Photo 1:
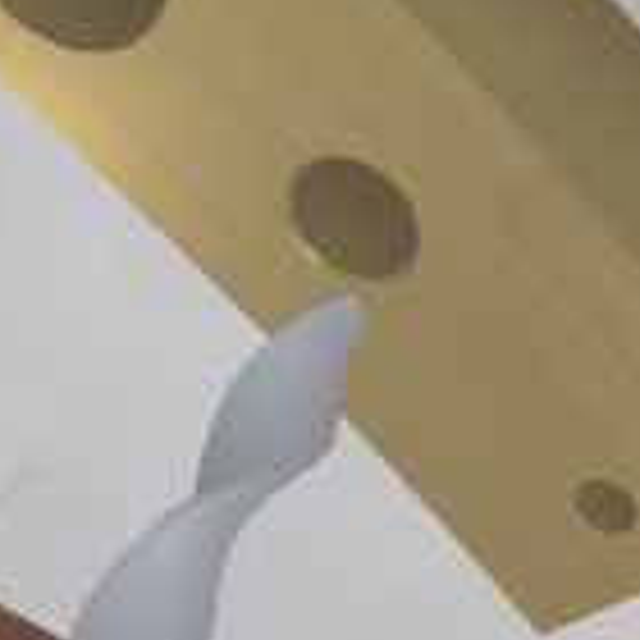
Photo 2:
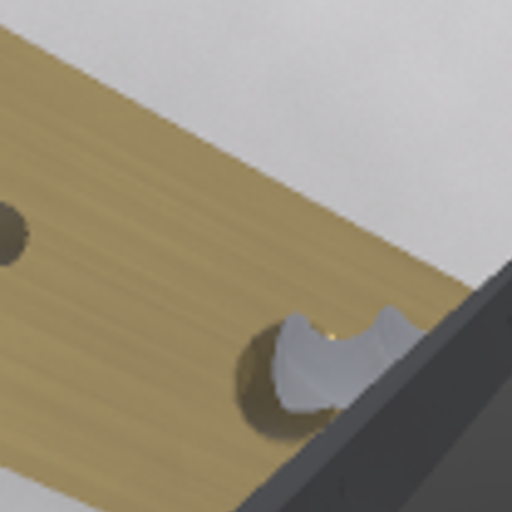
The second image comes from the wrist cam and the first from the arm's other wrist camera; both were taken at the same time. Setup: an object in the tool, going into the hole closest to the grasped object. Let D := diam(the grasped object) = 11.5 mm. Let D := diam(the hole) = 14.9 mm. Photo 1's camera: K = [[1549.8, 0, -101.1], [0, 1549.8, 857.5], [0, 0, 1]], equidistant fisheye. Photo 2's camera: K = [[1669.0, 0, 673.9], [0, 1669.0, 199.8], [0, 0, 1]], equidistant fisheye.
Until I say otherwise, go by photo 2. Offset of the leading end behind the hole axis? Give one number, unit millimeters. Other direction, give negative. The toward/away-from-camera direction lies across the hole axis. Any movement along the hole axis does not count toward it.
-5.8
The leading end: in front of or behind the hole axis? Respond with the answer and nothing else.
In front
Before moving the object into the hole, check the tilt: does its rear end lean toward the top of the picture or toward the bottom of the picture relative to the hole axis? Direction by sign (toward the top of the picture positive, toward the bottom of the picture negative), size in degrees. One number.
3.3
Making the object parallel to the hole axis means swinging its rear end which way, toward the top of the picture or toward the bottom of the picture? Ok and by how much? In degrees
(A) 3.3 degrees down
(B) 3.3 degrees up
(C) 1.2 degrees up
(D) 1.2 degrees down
A
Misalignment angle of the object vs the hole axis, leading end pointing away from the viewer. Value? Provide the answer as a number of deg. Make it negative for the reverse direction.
5.1
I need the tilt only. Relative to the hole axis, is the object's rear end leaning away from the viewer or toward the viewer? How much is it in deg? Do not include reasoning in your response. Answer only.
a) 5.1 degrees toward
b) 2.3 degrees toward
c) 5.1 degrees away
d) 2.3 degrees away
a
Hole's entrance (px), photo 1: (350, 222)
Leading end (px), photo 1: (335, 329)
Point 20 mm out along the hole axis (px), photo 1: (266, 317)
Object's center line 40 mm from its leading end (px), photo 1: (160, 606)
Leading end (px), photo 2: (294, 362)
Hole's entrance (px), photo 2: (292, 382)
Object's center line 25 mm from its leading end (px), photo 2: (373, 363)
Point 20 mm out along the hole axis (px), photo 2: (361, 398)
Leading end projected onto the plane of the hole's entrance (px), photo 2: (254, 354)
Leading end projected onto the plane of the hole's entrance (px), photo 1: (385, 269)
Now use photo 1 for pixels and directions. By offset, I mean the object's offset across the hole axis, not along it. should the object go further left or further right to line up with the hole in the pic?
further left
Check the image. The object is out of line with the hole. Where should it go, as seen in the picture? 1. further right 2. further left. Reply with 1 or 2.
2
